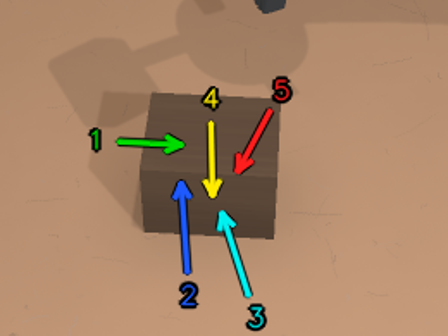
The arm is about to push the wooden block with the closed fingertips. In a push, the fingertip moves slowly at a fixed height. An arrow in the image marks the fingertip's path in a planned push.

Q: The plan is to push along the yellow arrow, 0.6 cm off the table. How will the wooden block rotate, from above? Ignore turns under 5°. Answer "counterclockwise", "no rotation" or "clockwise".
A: no rotation
